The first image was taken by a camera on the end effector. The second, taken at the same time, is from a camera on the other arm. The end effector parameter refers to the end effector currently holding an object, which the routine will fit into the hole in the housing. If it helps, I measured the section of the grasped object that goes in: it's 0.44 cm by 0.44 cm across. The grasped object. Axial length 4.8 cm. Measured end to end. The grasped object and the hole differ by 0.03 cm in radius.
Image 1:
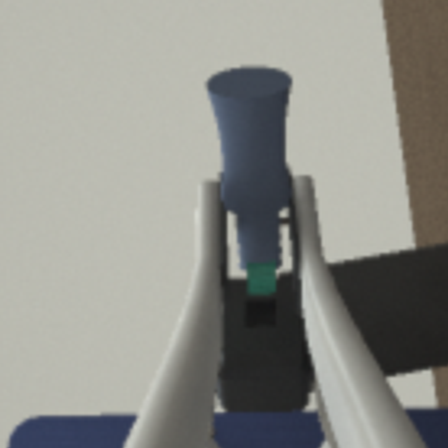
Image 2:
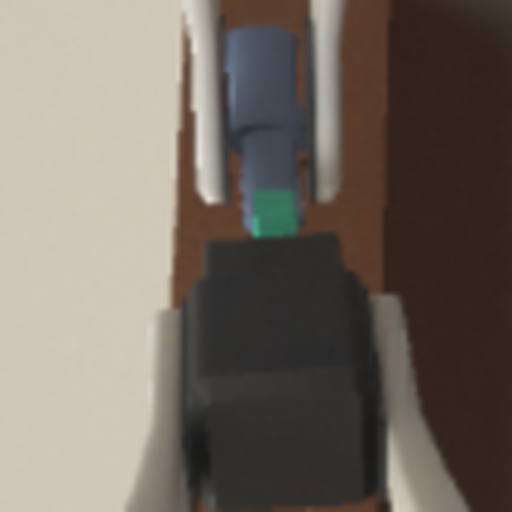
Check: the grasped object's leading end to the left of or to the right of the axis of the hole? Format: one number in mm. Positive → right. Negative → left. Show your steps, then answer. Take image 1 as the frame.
Tip at (262, 281), hole at (260, 313)
Gap along the axis ≈ 8.6 mm
Pushed straight in, it lands at (263, 307)
Its miss has a component of 3.2 px right
Scale that way ≈ 6.05 px/mm
Offset = 3.2 / 6.05 = 0.5 mm
So: 0.5

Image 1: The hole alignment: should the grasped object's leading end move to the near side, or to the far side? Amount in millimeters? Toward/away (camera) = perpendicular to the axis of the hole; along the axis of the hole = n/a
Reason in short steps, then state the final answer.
Image 1: tip at (262, 281), hole at (260, 313)
Image 2: tip at (276, 251), hole at (275, 291)
Let g be the gap along the axis, d the offset away from image 1's camera, and s the offset to the right in image 1
s ≈ 0.5 mm
In image 1 it looks 4.9 mm out along the axis: 0.46 g + 0.89 d = 4.9
In image 2 it looks 4.2 mm out along the axis: 0.6 g - 0.8 d - 0.04 s = 4.2
Solving: g = 8.5 mm, d = 1.1 mm
So: 1.1 mm to the near side

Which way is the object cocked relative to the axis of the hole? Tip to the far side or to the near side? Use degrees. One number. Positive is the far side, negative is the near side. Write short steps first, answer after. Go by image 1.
Tip at (262, 281)
30 mm back along its center line: (254, 171)
If it were straight, that would be at (255, 173)
The difference has a component of 1.8 px to the far side
At about 6.12 px/mm, that's 1.8 / 6.12 = 0.3 mm
Its back end leans asin(0.3 / 30) = 1° that way, so its tip points to the near side
So: -1

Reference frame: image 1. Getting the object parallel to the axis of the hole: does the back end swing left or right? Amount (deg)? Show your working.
Tip at (262, 281)
30 mm back along its center line: (254, 171)
If it were straight, that would be at (255, 173)
The difference has a component of 1.0 px left
At about 7.47 px/mm, that's 1.0 / 7.47 = 0.1 mm
Its back end leans asin(0.1 / 30) = 0° that way
So: 0°
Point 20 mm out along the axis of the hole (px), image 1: (256, 251)
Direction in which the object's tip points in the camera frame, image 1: [0.02, 0.56, 0.83]
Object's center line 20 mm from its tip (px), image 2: (269, 153)
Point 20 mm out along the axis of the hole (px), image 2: (267, 184)
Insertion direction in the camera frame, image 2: [0.04, 0.61, -0.79]
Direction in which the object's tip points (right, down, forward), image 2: [0.04, 0.60, -0.80]
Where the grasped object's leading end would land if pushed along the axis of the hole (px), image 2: (280, 300)
